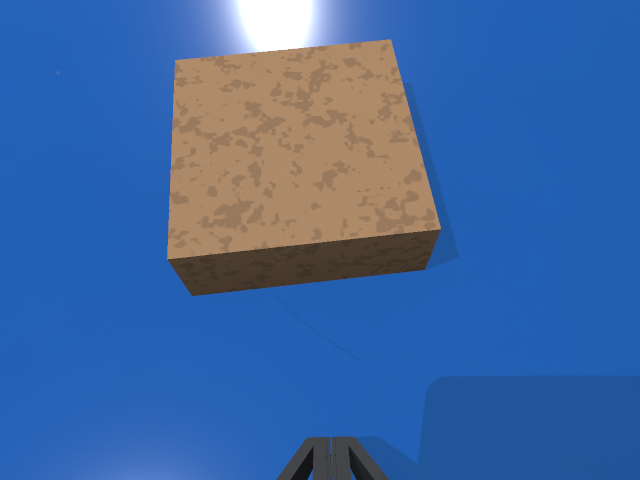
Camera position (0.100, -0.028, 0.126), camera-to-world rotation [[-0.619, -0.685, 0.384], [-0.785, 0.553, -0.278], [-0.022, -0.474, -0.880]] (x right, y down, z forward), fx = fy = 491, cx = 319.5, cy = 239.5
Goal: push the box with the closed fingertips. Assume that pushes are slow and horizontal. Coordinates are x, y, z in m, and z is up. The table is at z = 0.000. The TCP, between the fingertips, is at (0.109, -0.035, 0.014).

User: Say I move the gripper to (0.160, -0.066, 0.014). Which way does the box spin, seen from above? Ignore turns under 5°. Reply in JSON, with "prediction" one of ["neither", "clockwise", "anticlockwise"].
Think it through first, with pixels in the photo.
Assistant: The push goes from (331, 445) to (302, 208).
In the photo, it goes mostly up.
The center of mass is at (296, 161). Projected to the push's height, it's at (295, 155).
The push's line passes through the center of mass.
Pushing up, through the center of mass, slides it with almost no turn.
Answer: {"prediction": "neither"}

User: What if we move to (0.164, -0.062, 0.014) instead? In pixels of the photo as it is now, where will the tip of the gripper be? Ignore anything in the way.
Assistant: (281, 204)

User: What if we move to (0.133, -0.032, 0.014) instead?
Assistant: (253, 363)
